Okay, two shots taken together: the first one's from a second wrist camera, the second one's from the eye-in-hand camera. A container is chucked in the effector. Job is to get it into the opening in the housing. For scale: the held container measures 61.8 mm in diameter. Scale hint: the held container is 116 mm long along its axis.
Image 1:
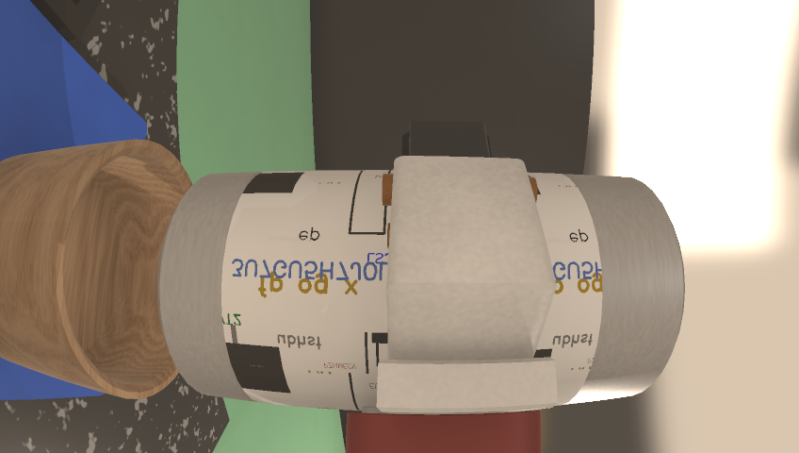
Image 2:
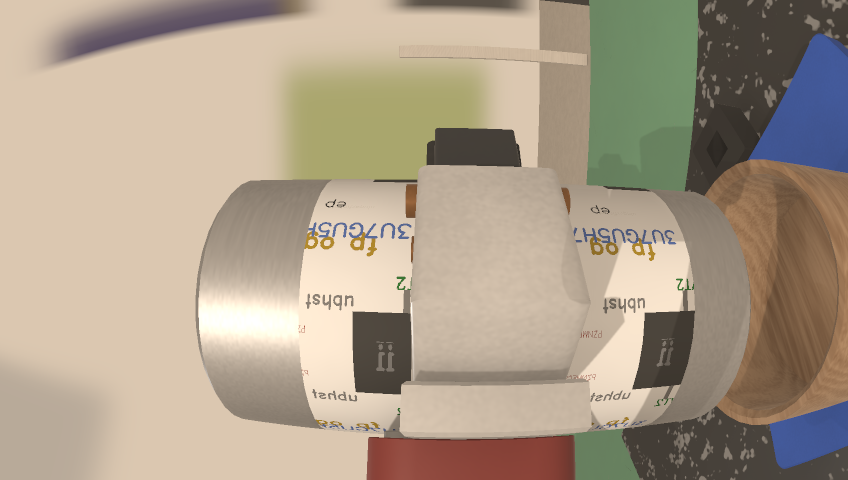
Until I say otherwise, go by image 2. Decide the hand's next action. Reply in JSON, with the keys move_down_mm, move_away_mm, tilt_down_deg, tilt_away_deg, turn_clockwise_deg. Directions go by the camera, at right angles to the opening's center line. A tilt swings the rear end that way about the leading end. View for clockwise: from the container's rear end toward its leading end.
{"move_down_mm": -2.7, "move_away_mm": 1.0, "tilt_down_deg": 0, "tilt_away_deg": 0, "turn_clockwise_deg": 0}
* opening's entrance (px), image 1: [149, 270]
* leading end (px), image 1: [214, 284]
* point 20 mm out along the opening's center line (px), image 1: [203, 273]
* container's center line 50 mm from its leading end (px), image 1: [392, 290]
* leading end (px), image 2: [684, 305]
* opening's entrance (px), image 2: [746, 292]
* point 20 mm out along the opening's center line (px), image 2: [695, 295]
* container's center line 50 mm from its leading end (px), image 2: [510, 308]
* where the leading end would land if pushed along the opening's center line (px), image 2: [748, 301]
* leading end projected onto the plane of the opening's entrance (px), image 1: [147, 279]
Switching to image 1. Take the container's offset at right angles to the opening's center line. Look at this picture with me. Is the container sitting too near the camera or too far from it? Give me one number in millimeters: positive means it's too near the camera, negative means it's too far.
+0.8 mm
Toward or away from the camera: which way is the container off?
Toward the camera
